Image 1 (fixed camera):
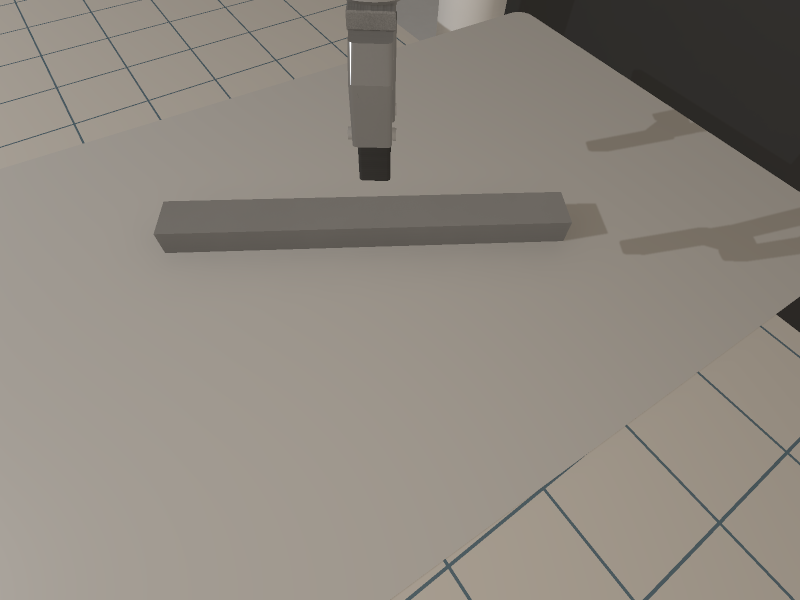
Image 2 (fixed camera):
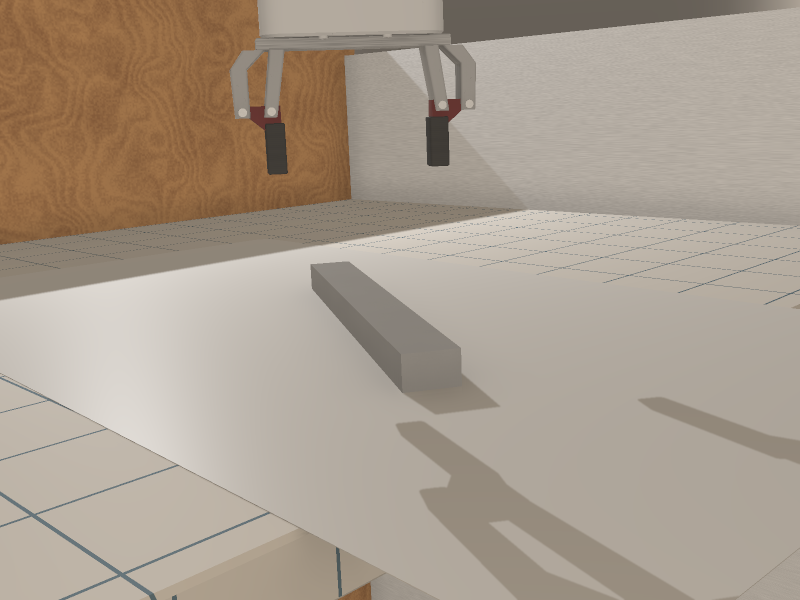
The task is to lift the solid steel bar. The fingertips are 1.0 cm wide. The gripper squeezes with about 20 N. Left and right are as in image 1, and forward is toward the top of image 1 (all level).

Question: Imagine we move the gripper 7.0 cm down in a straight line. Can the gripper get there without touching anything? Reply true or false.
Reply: true
